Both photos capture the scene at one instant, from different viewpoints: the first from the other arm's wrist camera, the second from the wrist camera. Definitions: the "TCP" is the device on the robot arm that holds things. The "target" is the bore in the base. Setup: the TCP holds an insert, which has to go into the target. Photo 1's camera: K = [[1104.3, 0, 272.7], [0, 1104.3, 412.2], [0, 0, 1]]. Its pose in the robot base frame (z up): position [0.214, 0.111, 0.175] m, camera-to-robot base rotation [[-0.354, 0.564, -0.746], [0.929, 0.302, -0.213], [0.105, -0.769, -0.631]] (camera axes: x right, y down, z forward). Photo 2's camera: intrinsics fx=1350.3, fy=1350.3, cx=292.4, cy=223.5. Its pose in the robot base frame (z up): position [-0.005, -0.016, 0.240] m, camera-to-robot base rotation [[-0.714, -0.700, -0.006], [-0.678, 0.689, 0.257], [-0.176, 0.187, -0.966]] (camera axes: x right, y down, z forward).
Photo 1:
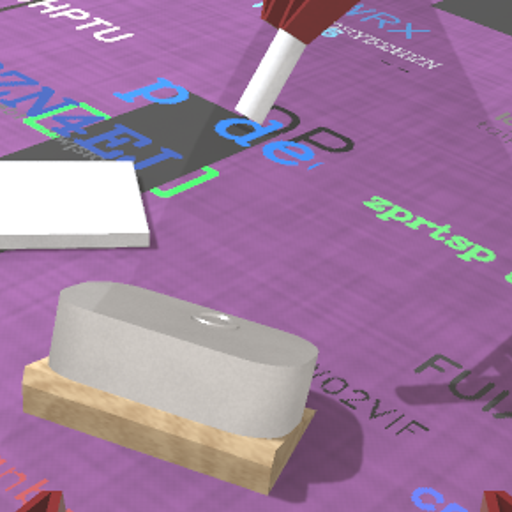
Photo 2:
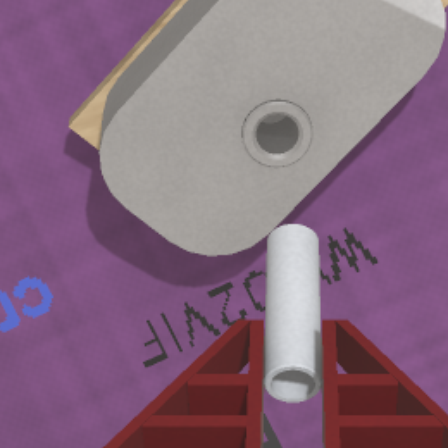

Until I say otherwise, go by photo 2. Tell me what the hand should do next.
Swing the insert's tail end 8° to the right and 16° nearer to the camera, pivoting on its tip. Shift the insert 1.3 mm to the right and 4.3 mm further from the camera. Then guide it straight in.
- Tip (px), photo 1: [248, 117]
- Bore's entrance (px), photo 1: [215, 318]
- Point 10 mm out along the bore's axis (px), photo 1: [224, 278]
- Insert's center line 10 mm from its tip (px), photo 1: [270, 77]
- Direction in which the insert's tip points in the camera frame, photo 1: [-0.51, 0.83, 0.24]
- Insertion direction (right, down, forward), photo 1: [-0.23, 0.92, 0.32]
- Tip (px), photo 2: [292, 243]
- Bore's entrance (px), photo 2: [277, 135]
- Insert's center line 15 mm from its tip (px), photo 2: [292, 325]
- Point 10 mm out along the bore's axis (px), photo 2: [283, 159]
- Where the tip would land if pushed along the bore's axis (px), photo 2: [265, 113]
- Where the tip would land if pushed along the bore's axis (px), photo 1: [204, 319]
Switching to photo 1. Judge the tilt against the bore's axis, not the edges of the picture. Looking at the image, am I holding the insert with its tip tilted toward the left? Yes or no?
Yes
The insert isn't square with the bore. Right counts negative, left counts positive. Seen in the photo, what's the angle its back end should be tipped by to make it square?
17°
